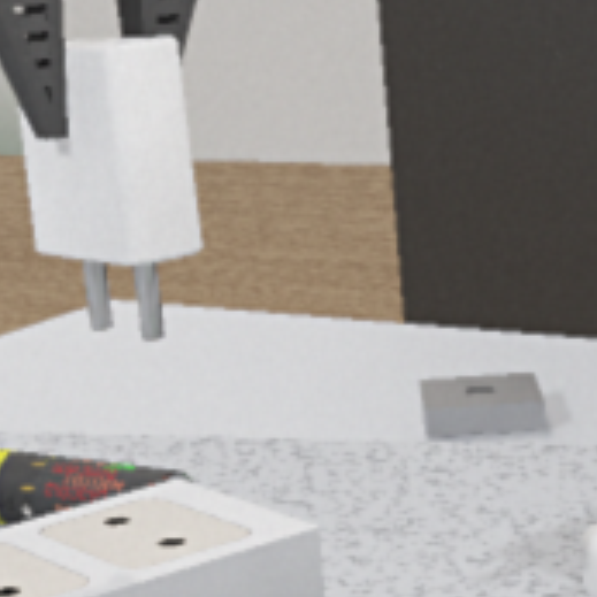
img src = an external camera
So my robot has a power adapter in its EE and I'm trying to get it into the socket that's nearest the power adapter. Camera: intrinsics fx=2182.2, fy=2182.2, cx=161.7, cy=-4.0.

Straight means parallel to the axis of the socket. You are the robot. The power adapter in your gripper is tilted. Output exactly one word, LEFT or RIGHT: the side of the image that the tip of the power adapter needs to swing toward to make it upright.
LEFT
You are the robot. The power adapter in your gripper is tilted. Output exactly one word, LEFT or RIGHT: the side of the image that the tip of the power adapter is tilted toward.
RIGHT
